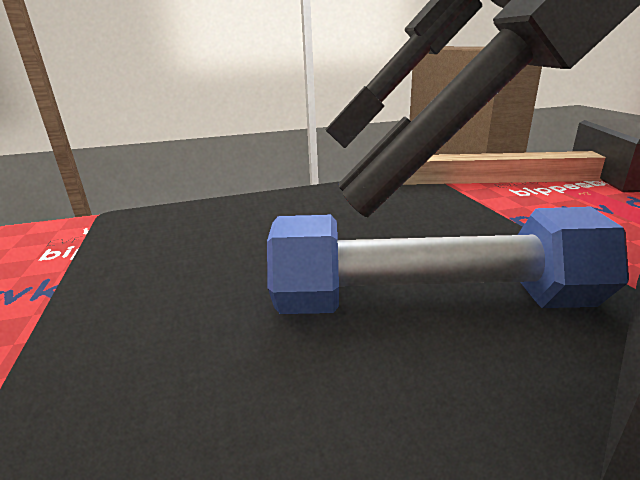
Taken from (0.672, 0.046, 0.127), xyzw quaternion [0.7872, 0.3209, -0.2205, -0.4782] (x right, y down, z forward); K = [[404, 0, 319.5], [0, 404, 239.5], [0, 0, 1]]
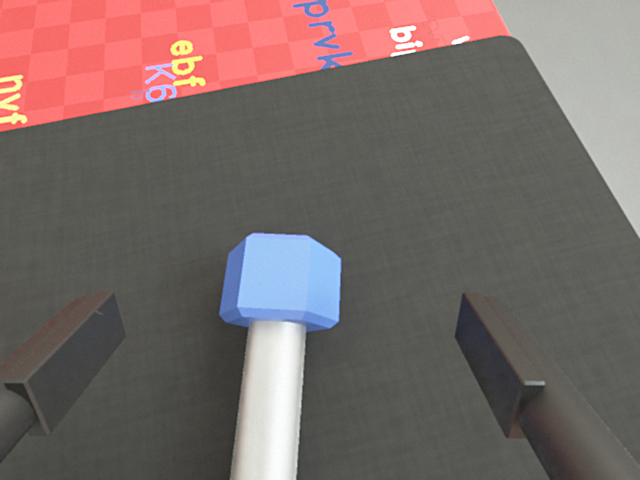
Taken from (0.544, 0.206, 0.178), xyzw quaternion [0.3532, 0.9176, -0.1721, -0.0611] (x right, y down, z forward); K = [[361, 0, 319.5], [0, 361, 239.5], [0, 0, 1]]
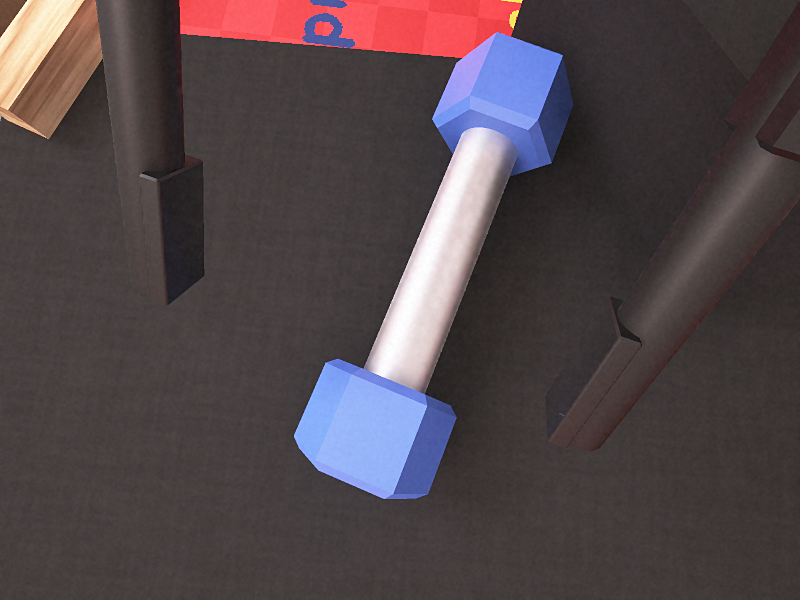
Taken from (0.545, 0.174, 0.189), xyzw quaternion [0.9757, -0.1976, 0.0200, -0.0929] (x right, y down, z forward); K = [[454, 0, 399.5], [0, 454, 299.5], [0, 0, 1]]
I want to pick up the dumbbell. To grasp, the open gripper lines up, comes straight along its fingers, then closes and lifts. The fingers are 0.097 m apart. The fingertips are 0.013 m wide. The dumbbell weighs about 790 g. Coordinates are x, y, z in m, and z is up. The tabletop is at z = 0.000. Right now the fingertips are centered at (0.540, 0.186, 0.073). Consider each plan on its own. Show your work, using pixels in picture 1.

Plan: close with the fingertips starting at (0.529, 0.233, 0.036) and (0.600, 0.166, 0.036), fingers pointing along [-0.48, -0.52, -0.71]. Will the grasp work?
Open fingertips: (381, 201) and (419, 289)
Their height above the table: 0.036 m
Way in: clear.
The fingers overlap it by 0.004 m from their tips.
They meet a corner or a slope.
That's too steep for friction to hold.
Answer: No.

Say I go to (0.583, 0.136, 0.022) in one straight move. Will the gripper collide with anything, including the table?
Path of the gripper's tip: (342, 162) to (337, 334)
Height above the table: 0.073 m to 0.022 m
After 0.055 m, a finger hits the dumbbell at (330, 218).
Answer: Yes
